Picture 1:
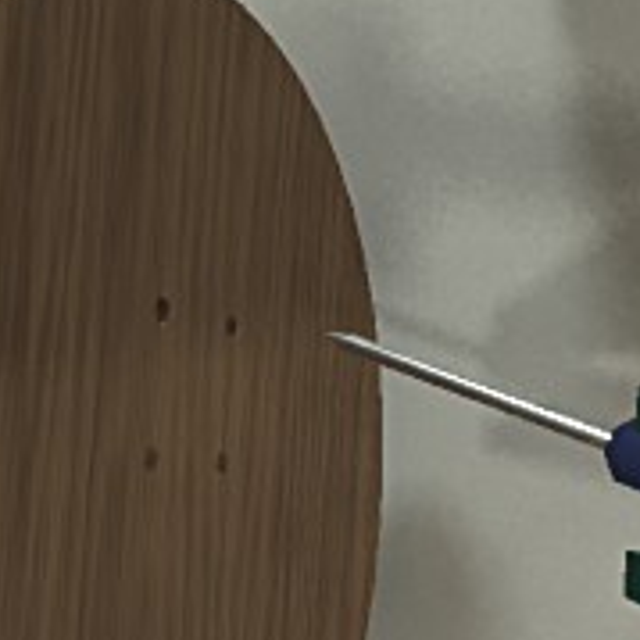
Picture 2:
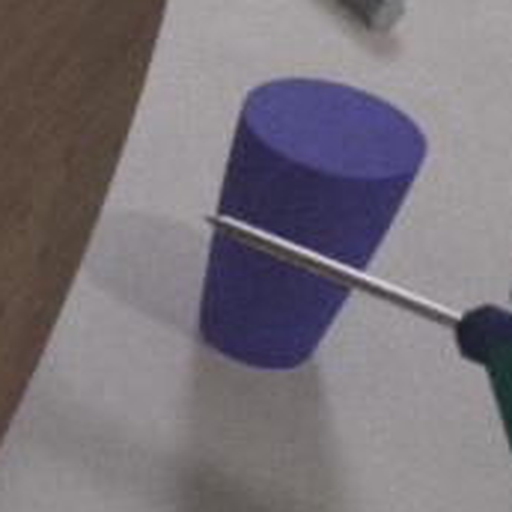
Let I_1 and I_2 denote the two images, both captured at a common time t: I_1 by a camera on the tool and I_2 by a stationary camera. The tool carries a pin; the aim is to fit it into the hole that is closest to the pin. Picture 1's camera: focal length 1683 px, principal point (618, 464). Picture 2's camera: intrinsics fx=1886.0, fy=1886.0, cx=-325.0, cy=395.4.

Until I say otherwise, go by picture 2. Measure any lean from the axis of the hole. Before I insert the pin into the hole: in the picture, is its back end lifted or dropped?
Dropped

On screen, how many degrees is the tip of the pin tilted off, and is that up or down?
2.2°, up

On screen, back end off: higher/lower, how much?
Lower, 2.2°

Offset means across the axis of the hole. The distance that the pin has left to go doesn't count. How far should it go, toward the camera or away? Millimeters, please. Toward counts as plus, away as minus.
-1 mm

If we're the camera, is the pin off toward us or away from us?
toward us

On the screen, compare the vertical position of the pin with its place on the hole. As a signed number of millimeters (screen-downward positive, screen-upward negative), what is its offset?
+1 mm

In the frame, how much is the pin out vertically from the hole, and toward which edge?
1 mm, toward the bottom edge

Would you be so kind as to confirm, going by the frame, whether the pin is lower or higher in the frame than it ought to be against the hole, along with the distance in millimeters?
Lower, 1 mm

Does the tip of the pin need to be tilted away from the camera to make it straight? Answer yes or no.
no
